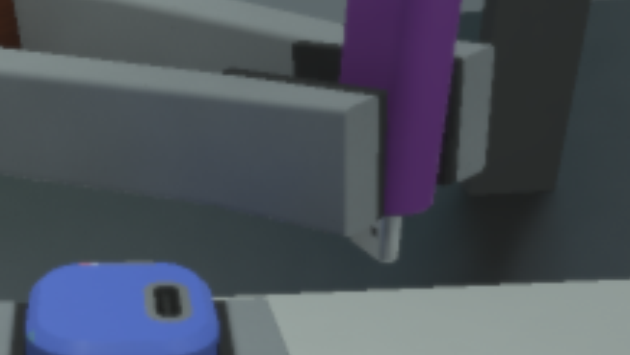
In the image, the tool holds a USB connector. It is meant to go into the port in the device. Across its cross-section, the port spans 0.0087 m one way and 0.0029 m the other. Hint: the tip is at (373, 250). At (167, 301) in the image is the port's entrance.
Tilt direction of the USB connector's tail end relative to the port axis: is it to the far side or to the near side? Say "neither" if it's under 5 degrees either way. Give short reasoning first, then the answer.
If it were straight, the USB connector would be seen about 69° from end-on
It's seen about 66° from end-on
Its tail end leans 69 - 66 = 3° to the near side, so its tip points to the far side
Answer: neither
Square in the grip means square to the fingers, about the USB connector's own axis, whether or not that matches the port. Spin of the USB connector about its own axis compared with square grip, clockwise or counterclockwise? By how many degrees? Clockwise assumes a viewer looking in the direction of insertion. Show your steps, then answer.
Across its tip, its midline runs from (363, 251) to (382, 248)
Square in the fingers, that would run from (366, 253) to (380, 247)
So it's rolled about 21° clockwise
Answer: 21 degrees clockwise
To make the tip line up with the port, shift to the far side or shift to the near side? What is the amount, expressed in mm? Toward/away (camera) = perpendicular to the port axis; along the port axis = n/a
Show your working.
Tip at (373, 250), port at (167, 301)
Gap along the axis ≈ 0.2 mm
Pushed straight in, it lands at (373, 251)
Its miss has a component of 61.3 px to the far side
Scale that way ≈ 3.39 px/mm
Offset = 61.3 / 3.39 = 18.1 mm
Answer: 18.1 mm to the near side
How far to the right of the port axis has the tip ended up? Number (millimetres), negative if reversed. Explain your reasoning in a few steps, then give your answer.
Tip at (373, 250), port at (167, 301)
Gap along the axis ≈ 0.2 mm
Pushed straight in, it lands at (373, 251)
Its miss has a component of 199.2 px right
Scale that way ≈ 8.83 px/mm
Offset = 199.2 / 8.83 = 22.6 mm
Answer: 22.6
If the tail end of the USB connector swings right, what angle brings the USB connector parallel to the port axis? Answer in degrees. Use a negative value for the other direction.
3
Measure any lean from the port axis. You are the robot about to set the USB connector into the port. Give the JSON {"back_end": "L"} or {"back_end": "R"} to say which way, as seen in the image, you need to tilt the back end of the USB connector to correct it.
{"back_end": "R"}
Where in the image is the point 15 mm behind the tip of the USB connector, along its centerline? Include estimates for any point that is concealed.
(387, 126)
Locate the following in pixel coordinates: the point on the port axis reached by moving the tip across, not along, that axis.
(167, 299)
